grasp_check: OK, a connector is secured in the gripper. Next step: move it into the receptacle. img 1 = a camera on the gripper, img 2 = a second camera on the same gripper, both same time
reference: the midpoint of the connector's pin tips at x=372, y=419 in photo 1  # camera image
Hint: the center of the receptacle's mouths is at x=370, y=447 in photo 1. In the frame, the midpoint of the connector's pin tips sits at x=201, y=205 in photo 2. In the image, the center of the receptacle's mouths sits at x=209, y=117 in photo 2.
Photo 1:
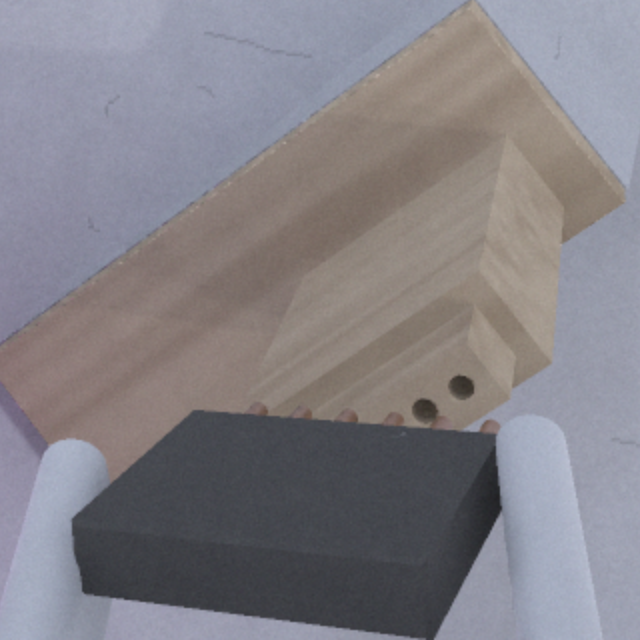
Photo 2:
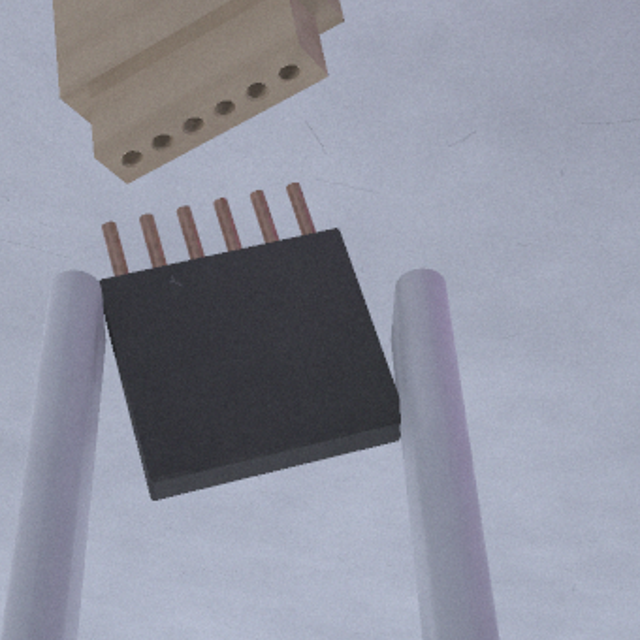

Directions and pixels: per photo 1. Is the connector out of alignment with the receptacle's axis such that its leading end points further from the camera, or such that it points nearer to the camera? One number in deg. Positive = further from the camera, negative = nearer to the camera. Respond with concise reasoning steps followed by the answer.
Leading end at x=372, y=419
20 mm back along its center line: x=278, y=534
If it were straight, that would be at x=325, y=574
The difference has a component of 16.4 px nearer to the camera
At about 14.91 px/mm, that's 16.4 / 14.91 = 1.1 mm
Its rear end leans asin(1.1 / 20) = 3° that way, so its leading end points further from the camera
Answer: 3
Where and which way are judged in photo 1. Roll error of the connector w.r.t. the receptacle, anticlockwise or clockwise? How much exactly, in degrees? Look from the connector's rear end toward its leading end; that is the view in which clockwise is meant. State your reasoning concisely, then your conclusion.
Across its leading end, its midline runs from x=253, y=410 to x=498, y=429
Matched to the receptacle, that would run from x=277, y=480 to x=472, y=355
So it's rolled about 33° clockwise
Answer: clockwise, 33°
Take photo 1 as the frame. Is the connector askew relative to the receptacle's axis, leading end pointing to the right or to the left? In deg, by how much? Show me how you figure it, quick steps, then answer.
Leading end at x=372, y=419
20 mm back along its center line: x=278, y=534
If it were straight, that would be at x=325, y=574
The difference has a component of 56.9 px to the left
At about 16.85 px/mm, that's 56.9 / 16.85 = 3.4 mm
Its rear end leans asin(3.4 / 20) = 10° that way, so its leading end points to the right
Answer: right, 10°
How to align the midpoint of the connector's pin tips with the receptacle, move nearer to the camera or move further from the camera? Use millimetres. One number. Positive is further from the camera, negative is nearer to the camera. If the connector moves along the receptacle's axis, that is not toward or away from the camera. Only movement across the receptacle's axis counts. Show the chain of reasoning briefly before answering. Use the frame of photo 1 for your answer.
Photo 1: leading end at x=372, y=419, receptacle at x=370, y=447
Photo 2: leading end at x=201, y=205, receptacle at x=209, y=117
Let g be the gap along the axis, d the offset away from photo 1's camera, and s the offset to the right in photo 1
s ≈ -0.5 mm
In photo 1 it looks -1.9 mm out along the axis: 0.48 g + 0.88 d = -1.9
In photo 2 it looks 7.9 mm out along the axis: 0.74 g - 0.6 d - 0.29 s = 7.9
Solving: g = 6.1 mm, d = -5.5 mm
Answer: 5.5
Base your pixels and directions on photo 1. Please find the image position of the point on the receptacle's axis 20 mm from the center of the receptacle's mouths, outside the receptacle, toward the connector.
x=326, y=597
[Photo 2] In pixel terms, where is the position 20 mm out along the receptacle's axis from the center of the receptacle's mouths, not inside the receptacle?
x=236, y=293
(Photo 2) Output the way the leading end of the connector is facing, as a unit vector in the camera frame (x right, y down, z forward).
[-0.26, -0.82, 0.50]
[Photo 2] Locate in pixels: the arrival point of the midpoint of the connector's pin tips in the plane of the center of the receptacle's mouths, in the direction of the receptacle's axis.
x=194, y=156
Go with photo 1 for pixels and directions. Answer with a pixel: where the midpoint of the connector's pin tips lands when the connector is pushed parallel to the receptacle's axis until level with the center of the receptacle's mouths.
x=383, y=382
